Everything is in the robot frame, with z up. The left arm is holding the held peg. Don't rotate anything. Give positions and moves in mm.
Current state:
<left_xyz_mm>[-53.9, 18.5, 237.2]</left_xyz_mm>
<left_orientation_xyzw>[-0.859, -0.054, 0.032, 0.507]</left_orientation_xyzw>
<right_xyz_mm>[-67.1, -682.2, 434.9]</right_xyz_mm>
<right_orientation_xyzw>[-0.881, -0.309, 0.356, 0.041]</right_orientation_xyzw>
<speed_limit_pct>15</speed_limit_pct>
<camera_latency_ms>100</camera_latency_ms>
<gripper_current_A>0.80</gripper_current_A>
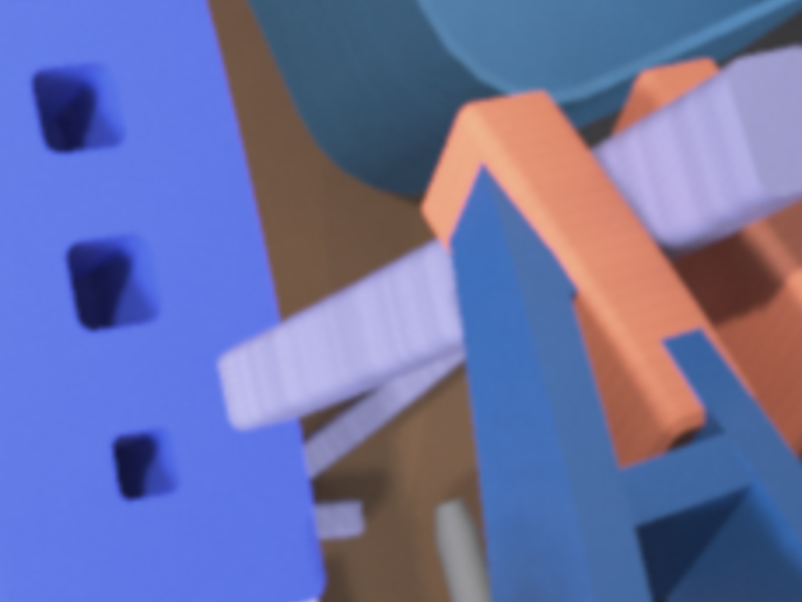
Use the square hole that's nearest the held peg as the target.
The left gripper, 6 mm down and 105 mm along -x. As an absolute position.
[-158.9, 18.5, 231.2]

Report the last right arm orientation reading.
[-0.881, -0.309, 0.356, 0.041]
